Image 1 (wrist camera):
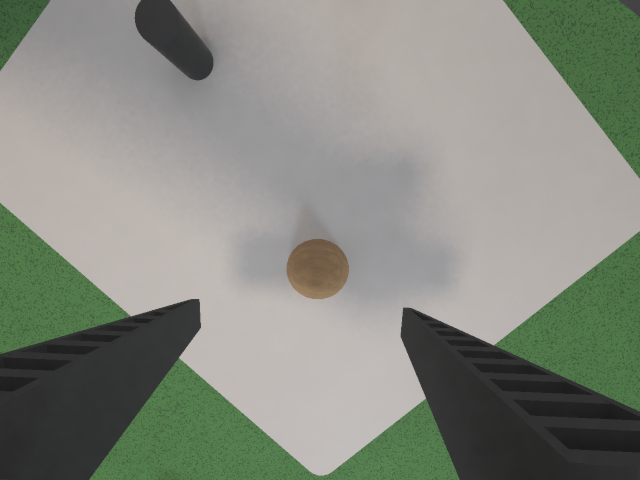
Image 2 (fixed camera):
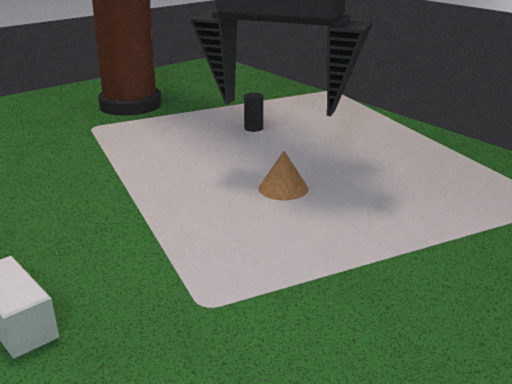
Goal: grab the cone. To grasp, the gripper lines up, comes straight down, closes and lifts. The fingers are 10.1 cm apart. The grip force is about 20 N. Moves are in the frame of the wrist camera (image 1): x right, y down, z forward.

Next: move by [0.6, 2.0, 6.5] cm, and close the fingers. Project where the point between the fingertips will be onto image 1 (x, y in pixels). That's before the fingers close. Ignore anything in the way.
[315, 318]

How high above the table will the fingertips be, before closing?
2.7 cm

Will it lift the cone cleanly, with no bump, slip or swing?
No.
